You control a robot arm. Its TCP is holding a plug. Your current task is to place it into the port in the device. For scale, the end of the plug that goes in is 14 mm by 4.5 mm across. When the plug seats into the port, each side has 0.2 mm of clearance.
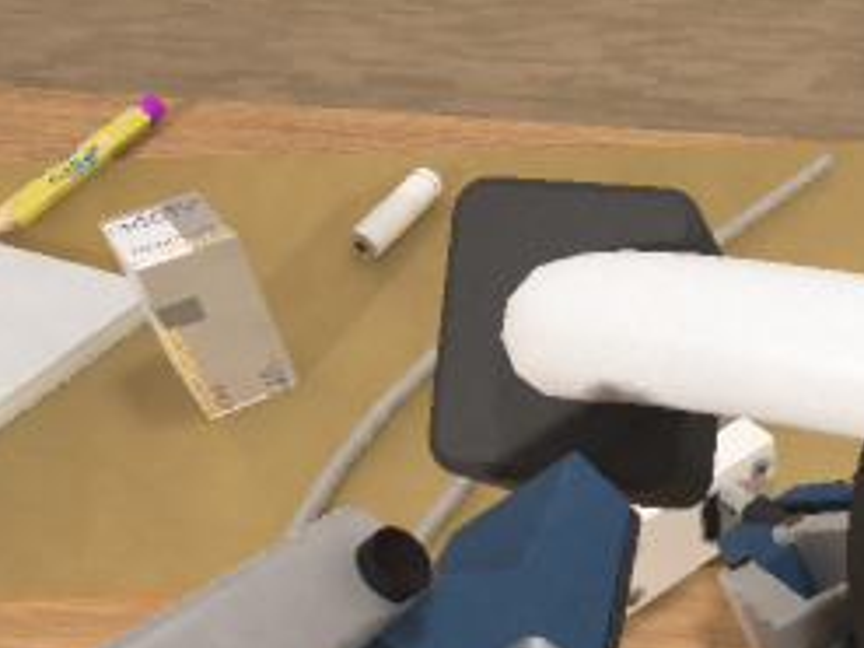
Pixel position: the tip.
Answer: (727, 508)

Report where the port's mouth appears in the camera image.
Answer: (712, 518)

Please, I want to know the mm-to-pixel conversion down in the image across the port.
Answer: 4.3

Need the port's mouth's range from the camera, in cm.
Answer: 25.0 cm

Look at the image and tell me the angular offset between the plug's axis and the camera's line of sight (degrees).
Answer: 55.0

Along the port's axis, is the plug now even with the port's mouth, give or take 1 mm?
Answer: yes

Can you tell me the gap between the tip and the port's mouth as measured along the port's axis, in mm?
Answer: 0

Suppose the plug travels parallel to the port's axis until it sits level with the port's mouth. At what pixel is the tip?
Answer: (726, 507)

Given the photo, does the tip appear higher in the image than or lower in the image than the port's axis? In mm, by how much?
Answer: 4 mm higher

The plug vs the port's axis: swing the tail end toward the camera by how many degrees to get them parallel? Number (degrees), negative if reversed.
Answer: -1.5
